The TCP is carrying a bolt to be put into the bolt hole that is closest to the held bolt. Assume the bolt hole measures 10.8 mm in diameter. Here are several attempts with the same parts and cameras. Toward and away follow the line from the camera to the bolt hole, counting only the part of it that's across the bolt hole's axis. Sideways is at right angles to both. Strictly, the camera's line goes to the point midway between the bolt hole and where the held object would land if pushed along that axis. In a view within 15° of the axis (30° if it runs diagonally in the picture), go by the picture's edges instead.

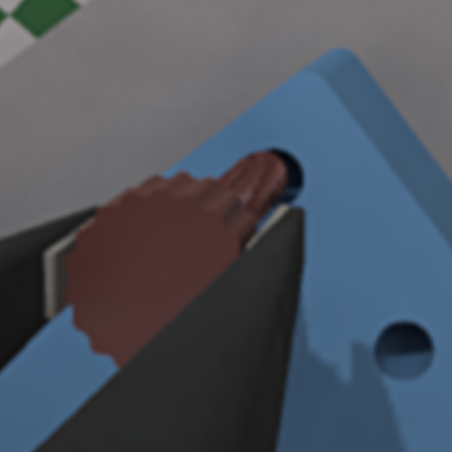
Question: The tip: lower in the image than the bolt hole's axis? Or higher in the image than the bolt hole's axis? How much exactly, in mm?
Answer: 0.4 mm higher

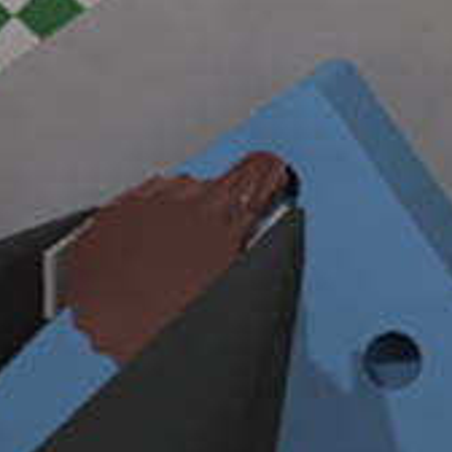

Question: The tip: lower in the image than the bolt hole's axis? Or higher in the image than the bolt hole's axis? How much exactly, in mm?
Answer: 3.4 mm higher

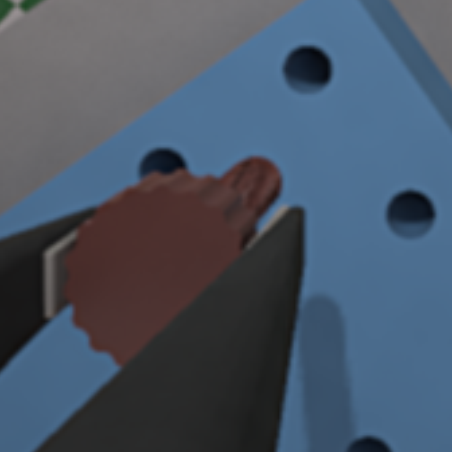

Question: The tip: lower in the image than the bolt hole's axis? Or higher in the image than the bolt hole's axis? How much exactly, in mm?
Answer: 13.4 mm lower

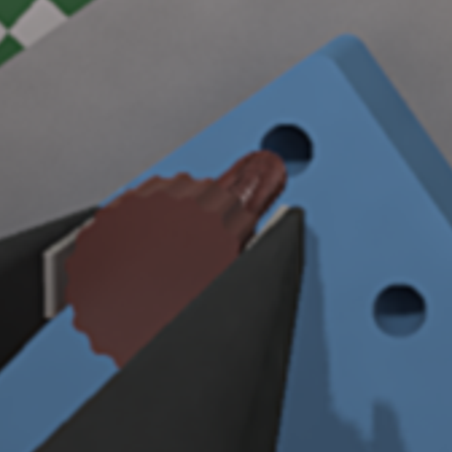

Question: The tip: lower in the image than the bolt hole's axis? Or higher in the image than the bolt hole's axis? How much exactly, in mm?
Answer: 0.0 mm

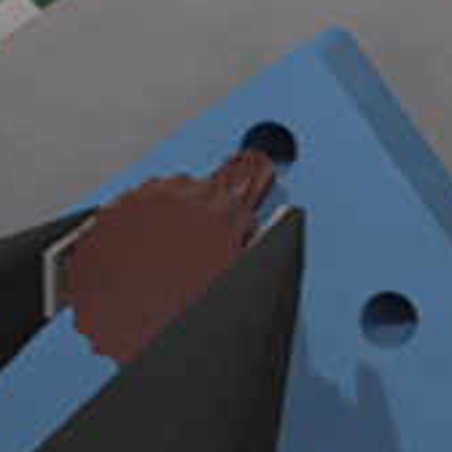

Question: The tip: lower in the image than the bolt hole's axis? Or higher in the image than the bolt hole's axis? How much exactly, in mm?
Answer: 2.9 mm lower

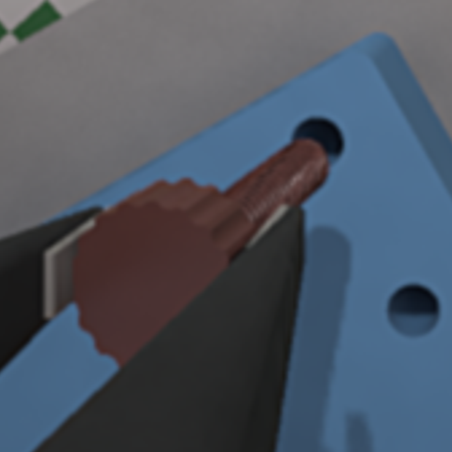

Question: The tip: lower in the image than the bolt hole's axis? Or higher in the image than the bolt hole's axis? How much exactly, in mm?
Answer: 1.5 mm higher

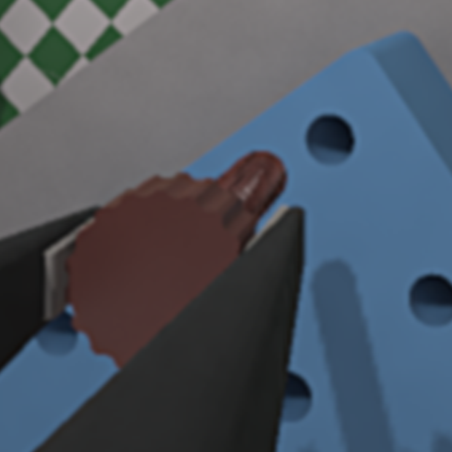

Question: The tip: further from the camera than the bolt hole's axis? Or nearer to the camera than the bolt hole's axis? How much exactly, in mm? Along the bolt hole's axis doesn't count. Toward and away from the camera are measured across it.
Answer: 1.4 mm further

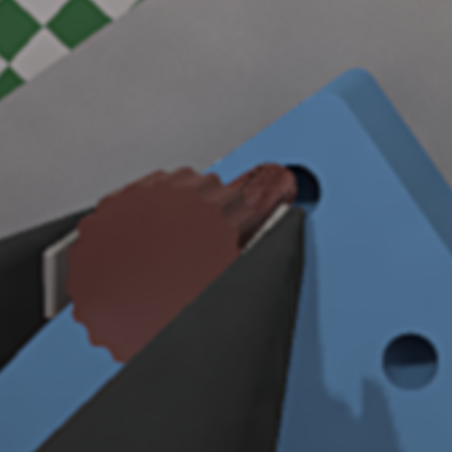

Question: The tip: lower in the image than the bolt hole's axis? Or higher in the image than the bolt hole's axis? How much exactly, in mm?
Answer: 3.3 mm higher
